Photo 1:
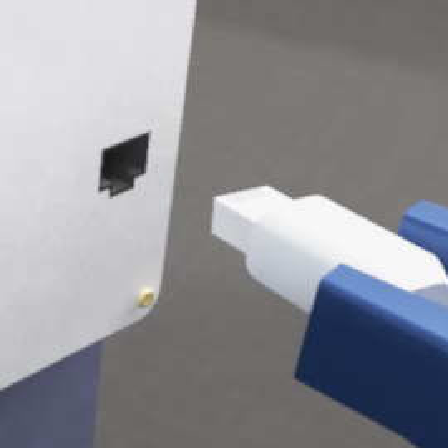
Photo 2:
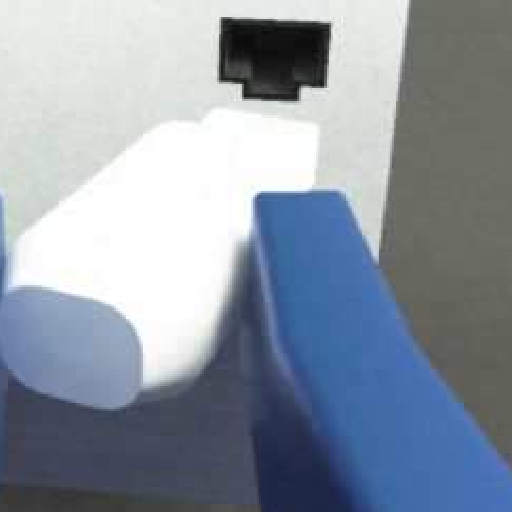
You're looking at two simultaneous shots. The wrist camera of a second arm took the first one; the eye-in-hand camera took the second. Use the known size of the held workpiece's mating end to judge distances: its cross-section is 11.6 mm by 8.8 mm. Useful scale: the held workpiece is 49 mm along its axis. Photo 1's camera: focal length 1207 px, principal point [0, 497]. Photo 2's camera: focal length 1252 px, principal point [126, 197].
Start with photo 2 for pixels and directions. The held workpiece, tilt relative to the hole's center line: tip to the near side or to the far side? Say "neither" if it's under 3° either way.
Far side
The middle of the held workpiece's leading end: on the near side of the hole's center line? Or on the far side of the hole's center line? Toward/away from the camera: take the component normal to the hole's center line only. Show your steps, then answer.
Photo 2: tip at [265, 144], hole at [273, 52]
Photo 1: tip at [238, 209], hole at [124, 161]
Let g be the gap along the axis, d the offset away from photo 2's camera, and s the offset to the right in photo 2
s ≈ 0.0 mm
In photo 2 it looks 10.1 mm out along the axis: 0.38 g + 0.93 d = 10.1
In photo 1 it looks 23.0 mm out along the axis: 0.8 g + 0.29 d + 0.52 s = 23.0
Solving: g = 29.1 mm, d = -1.0 mm
So: Near side
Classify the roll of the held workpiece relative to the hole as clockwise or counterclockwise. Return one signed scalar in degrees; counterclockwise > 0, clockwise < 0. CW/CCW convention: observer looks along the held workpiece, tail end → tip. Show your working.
Across its tip, its midline runs from [216, 135] to [316, 153]
Matched to the hole, that would run from [216, 135] to [316, 153]
So it's rolled about 0°
So: 0
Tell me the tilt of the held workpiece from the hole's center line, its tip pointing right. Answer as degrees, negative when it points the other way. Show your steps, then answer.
Tip at [265, 144]
30 mm back along its center line: [161, 252]
If it were straight, that would be at [253, 291]
The difference has a component of 95.0 px left
At about 11.13 px/mm, that's 95.0 / 11.13 = 8.5 mm
Its tail end leans asin(8.5 / 30) = 16° that way, so its tip points right
So: 16
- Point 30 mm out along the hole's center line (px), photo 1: [242, 215]
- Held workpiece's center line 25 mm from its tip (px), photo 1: [324, 258]
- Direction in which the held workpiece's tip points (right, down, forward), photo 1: [-0.44, -0.52, 0.74]
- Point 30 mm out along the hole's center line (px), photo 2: [264, 155]
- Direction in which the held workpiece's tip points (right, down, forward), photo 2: [0.41, -0.36, 0.84]
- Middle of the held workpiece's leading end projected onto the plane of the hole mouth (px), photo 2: [274, 46]
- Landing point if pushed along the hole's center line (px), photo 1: [124, 157]
